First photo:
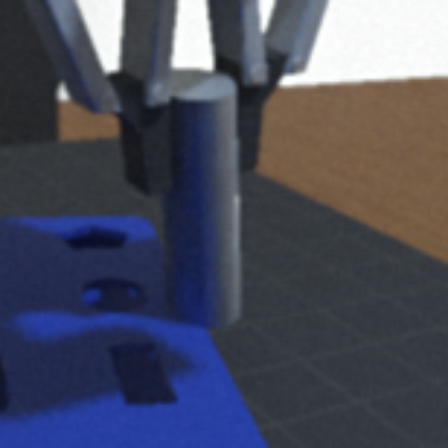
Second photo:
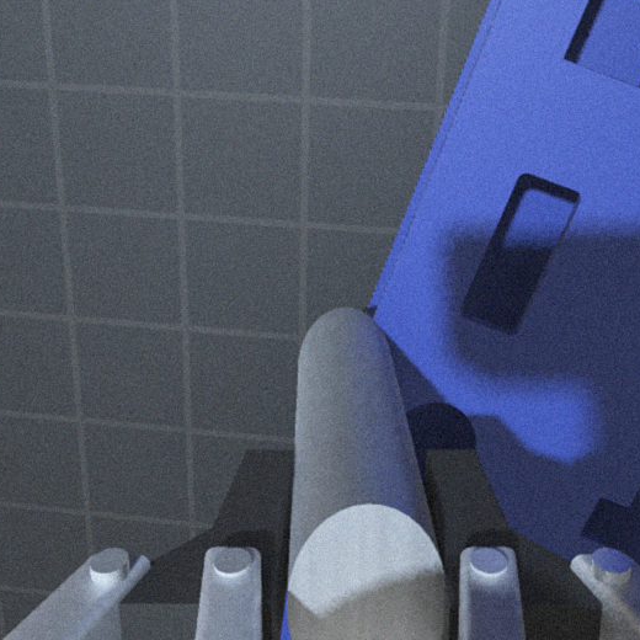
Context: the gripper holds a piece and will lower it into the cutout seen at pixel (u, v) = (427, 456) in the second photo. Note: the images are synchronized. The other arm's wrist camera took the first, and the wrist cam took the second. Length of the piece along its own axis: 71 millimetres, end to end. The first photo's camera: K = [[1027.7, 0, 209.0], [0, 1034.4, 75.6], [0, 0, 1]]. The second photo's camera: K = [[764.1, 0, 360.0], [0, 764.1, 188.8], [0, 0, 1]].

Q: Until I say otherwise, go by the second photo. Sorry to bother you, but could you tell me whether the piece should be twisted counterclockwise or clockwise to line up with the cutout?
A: Clockwise

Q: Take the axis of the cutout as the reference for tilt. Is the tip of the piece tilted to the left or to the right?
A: The tip is tilted to the left.

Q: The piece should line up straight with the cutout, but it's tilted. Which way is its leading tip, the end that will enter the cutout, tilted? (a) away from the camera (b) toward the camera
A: a

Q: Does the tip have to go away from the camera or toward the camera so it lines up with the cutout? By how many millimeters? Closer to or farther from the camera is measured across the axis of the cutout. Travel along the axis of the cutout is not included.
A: away, 20.4 mm

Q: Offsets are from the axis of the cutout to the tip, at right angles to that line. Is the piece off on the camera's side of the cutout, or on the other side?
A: the camera's side
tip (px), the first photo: (202, 303)
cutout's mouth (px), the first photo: (114, 294)
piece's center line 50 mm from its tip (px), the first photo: (196, 152)
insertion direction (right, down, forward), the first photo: [-0.05, 0.98, 0.18]
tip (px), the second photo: (345, 369)
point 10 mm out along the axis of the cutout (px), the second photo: (426, 485)
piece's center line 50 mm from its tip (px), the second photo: (358, 506)
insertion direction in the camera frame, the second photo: [0.11, -0.29, 0.95]
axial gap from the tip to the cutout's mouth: 2.4 mm
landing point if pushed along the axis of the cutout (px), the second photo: (346, 363)
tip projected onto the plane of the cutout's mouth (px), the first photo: (202, 310)
